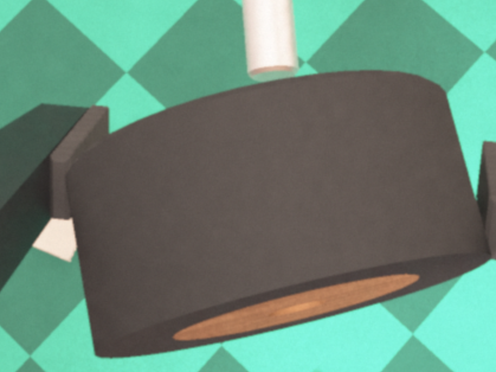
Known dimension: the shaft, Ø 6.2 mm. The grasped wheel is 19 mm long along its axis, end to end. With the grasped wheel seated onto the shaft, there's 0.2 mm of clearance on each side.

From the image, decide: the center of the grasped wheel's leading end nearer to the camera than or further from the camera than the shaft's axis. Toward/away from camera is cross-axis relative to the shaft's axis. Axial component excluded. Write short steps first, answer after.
Leading end at (260, 138), shaft at (273, 76)
Gap along the axis ≈ 9.1 mm
Pushed straight on, it lands at (253, 59)
Its miss has a component of 17.9 px nearer to the camera
Scale that way ≈ 2.23 px/mm
Offset = 17.9 / 2.23 = 8.0 mm
=> Nearer

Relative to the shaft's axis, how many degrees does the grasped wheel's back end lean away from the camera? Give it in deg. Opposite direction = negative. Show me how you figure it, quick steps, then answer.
If it were straight, the grasped wheel would be seen about 78° from end-on
It's seen about 76° from end-on
Its back end leans 78 - 76 = 2° nearer to the camera, so its leading end points further from the camera
=> -2

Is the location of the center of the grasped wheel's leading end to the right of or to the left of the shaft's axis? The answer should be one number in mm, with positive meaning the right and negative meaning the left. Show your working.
Leading end at (260, 138), shaft at (273, 76)
Gap along the axis ≈ 9.1 mm
Pushed straight on, it lands at (253, 59)
Its miss has a component of 18.4 px to the left
Scale that way ≈ 8.55 px/mm
Offset = 18.4 / 8.55 = 2.2 mm
=> -2.2

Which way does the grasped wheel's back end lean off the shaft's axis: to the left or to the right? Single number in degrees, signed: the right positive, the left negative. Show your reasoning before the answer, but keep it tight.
Leading end at (260, 138)
10 mm back along its center line: (279, 225)
If it were straight, that would be at (267, 227)
The difference has a component of 12.3 px to the right
At about 9.19 px/mm, that's 12.3 / 9.19 = 1.3 mm
Its back end leans asin(1.3 / 10) = 7° that way, so its leading end points to the left
=> 7

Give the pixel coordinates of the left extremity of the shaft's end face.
(252, 78)

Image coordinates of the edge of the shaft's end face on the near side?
(273, 70)

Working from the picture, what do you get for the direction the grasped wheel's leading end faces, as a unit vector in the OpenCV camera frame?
[-0.24, -0.93, 0.29]

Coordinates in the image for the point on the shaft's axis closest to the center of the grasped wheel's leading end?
(280, 150)
